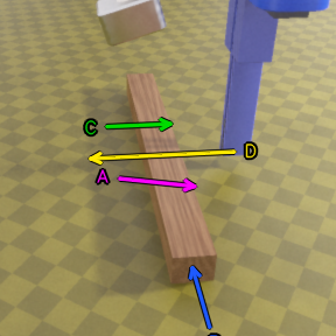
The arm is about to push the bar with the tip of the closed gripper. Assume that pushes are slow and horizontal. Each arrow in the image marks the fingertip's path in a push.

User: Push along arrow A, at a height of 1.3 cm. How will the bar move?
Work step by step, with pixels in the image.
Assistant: The push goes from (119, 178) to (194, 186).
In the image, it goes mostly right.
The center of mass is at (159, 151).
The push's line passes below the center of mass.
Pushing right, below the center of mass, turns it counterclockwise.
Answer: It slides, and turns counterclockwise by about 15° (seen from above).
